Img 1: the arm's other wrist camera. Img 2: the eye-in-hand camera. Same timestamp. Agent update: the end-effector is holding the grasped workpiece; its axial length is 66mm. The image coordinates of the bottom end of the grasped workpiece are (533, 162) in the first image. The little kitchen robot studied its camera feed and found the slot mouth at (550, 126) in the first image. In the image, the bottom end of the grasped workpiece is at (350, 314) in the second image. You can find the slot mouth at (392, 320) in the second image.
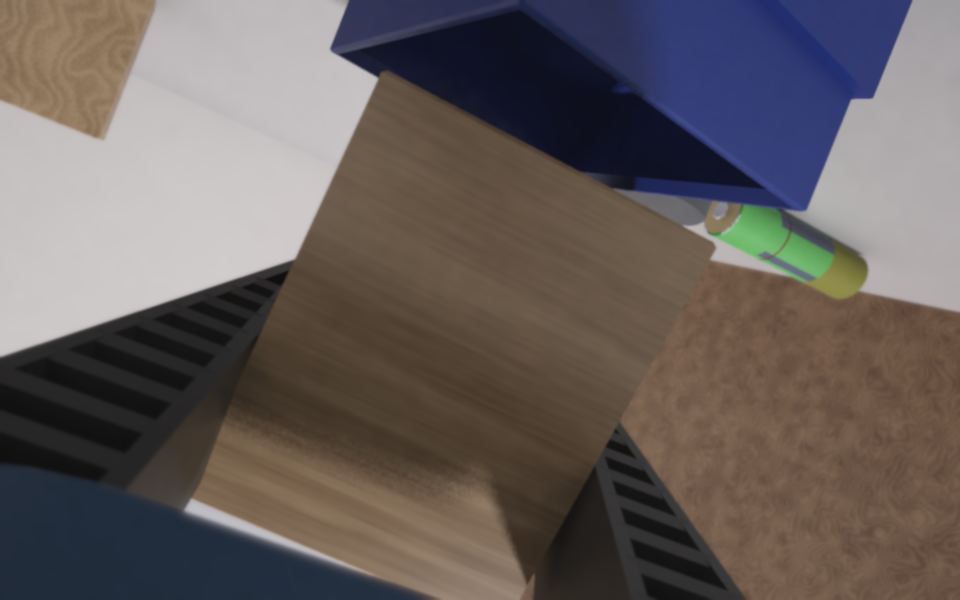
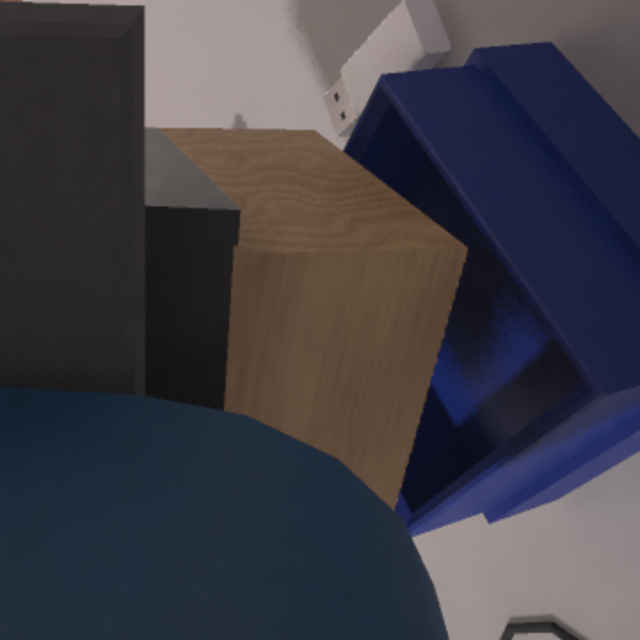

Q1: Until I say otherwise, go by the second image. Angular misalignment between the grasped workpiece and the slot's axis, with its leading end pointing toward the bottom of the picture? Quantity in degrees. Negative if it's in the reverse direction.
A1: 8.5
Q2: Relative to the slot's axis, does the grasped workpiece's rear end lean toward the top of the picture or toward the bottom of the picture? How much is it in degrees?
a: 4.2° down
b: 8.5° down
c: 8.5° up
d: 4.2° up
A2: c
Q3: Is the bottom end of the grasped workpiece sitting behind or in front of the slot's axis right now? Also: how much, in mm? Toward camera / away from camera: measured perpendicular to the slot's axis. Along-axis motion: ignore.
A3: Behind, 3.4 mm
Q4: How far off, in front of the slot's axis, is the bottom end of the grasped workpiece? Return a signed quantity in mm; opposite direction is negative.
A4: -3.4
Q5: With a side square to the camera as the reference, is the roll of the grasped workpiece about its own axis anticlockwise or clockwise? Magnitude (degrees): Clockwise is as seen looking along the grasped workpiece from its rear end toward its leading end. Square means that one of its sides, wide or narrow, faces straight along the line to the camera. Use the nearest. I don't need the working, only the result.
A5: Clockwise, 32.3°
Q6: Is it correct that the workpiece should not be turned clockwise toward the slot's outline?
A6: No
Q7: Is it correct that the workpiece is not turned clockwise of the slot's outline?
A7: Yes
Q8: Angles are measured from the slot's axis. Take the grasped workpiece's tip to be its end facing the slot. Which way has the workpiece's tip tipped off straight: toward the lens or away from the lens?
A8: Toward the lens, by 3.8°.
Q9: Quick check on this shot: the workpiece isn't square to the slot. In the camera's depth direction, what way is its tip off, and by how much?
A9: Toward the camera, 3.8°
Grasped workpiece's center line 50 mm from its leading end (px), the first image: (405, 414)
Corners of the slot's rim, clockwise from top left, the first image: (352, 59), (523, 21), (775, 202), (564, 179)
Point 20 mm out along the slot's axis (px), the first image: (505, 240)
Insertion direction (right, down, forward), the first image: [0.37, -0.93, -0.01]
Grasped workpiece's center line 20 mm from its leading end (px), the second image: (242, 320)
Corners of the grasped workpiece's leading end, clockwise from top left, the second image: (318, 133), (467, 249), (389, 527), (279, 354)
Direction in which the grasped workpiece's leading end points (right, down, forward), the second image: [0.97, -0.03, 0.25]
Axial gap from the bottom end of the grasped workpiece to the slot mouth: 5.6 mm
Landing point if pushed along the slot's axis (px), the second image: (377, 308)
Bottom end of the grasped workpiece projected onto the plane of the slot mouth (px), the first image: (545, 131)
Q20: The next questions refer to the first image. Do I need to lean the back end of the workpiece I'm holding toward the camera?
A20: Yes.
